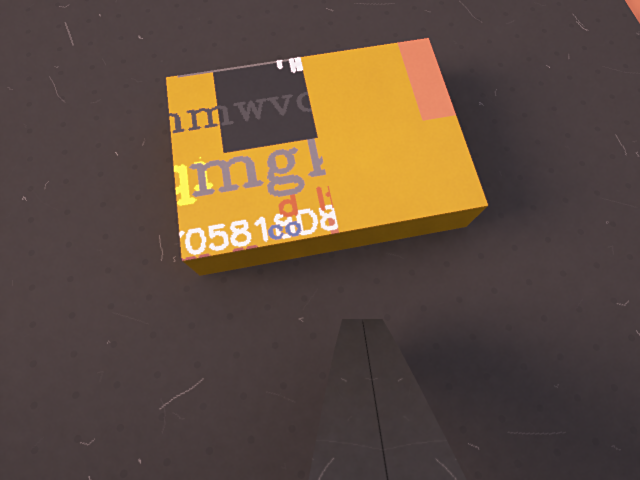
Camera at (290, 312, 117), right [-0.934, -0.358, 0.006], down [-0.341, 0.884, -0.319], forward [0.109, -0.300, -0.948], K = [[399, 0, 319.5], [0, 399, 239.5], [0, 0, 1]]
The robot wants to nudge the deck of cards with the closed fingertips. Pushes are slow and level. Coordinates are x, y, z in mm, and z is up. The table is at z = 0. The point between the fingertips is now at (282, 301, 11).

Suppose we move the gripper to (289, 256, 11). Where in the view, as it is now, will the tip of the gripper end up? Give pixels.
(388, 187)

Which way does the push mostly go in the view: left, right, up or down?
up

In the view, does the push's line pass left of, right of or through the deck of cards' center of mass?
Right of it

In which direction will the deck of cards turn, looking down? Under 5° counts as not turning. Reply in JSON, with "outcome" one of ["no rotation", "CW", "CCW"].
{"outcome": "CCW"}
